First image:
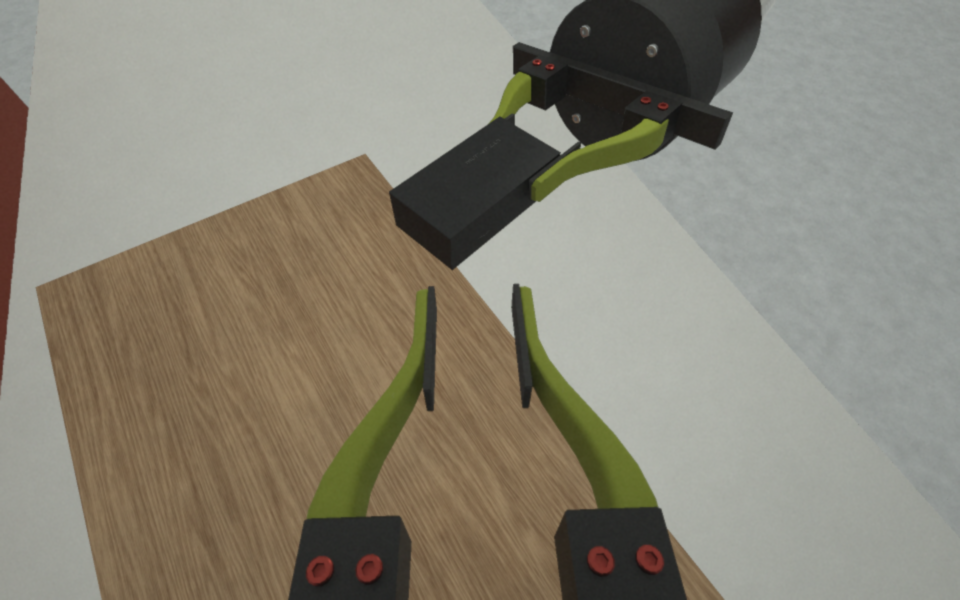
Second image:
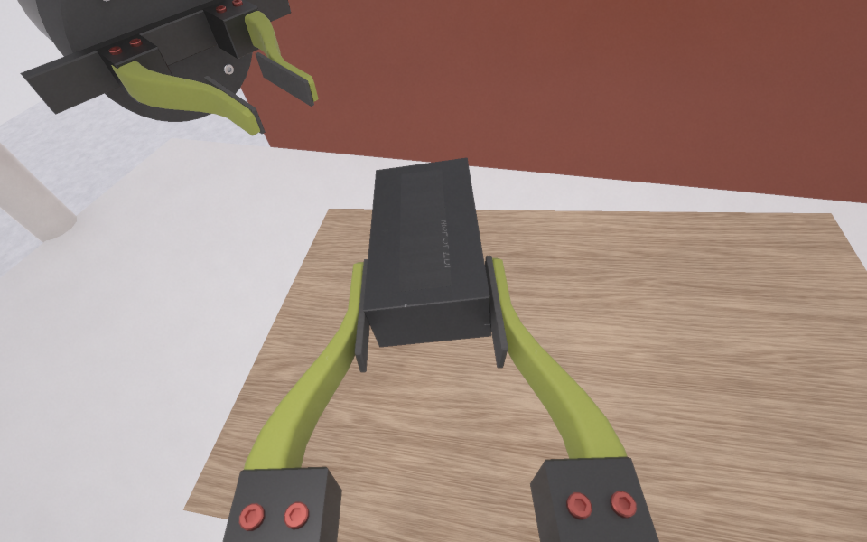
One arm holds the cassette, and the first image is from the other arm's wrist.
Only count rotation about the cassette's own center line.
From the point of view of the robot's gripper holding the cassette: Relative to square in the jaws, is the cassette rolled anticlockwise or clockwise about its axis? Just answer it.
Anticlockwise

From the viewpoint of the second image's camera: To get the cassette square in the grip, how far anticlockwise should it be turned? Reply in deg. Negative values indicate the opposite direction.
-7.2

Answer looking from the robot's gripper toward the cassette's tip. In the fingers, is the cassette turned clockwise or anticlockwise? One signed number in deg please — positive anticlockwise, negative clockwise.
7.2
